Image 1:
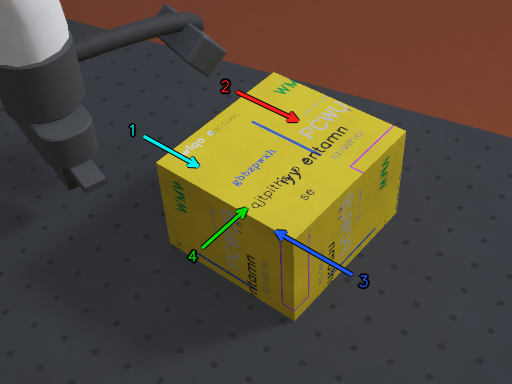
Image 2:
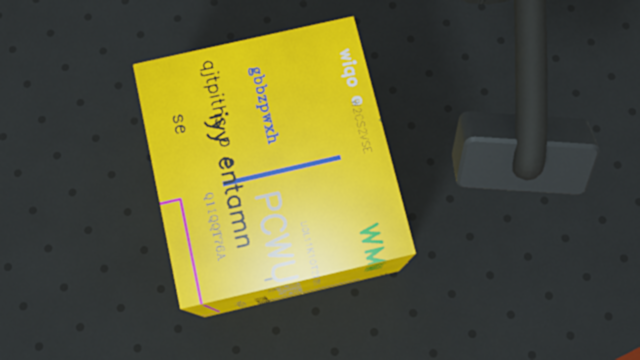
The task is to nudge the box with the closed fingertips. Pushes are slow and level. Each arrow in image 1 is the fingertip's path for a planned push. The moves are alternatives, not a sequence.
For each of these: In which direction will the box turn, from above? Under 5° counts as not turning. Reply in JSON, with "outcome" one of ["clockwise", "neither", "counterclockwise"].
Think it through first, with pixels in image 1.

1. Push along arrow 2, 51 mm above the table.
Center of mass: (283, 189)
Path: (237, 92) to (296, 120)
Looking along the push, its line passes 54 mm left of the center of mass.
Pushing on the left turns it clockwise.
Answer: {"outcome": "clockwise"}

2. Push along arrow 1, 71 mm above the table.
Center of mass: (283, 189)
Path: (144, 136) to (197, 165)
Looking along the push, its line passes 42 mm right of the center of mass.
Pushing on the right turns it counterclockwise.
Answer: {"outcome": "counterclockwise"}
